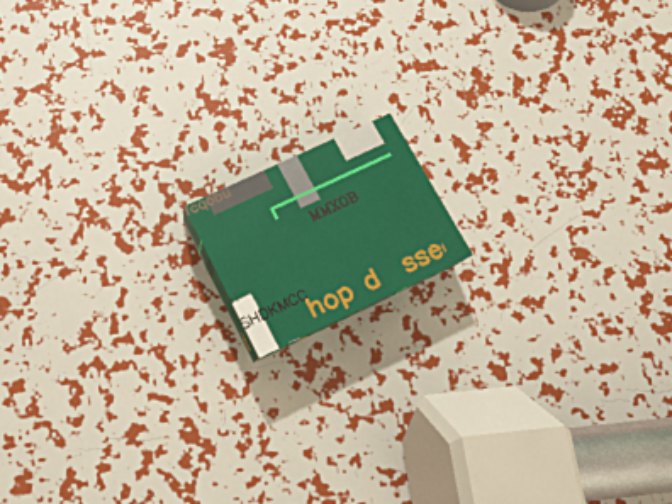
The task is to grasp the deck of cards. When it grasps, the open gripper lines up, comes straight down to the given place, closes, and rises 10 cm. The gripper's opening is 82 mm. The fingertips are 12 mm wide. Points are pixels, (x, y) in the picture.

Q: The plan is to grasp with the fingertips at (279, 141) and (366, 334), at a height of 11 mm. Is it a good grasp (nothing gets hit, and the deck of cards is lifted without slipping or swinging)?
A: Yes
